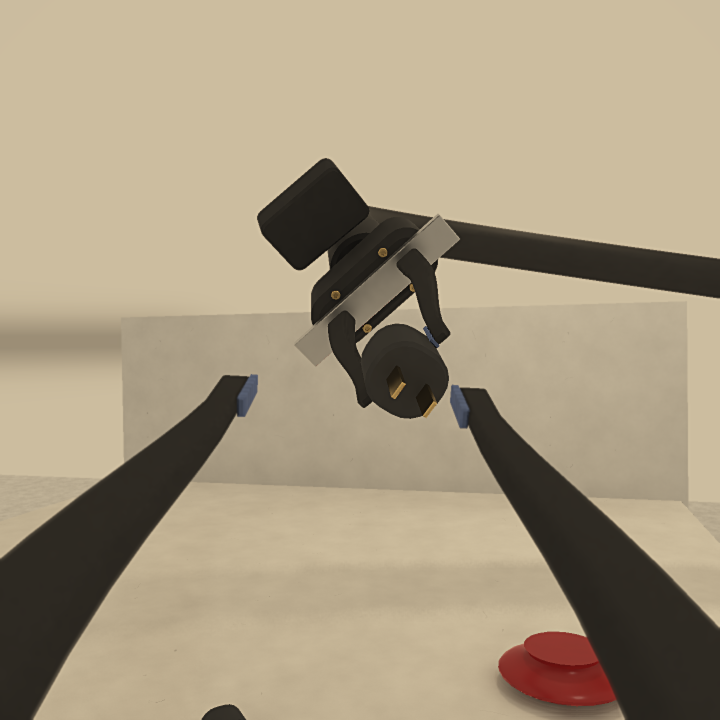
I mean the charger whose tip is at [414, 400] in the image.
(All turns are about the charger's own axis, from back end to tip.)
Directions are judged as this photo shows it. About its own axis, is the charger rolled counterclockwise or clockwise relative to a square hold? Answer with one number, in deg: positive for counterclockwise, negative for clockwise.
+14

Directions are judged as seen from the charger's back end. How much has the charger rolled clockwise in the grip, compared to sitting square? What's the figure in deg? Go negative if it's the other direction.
+14

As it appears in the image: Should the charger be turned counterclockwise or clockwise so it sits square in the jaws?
Clockwise

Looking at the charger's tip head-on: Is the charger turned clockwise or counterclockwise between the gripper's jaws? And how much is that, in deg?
Counterclockwise, 14 degrees
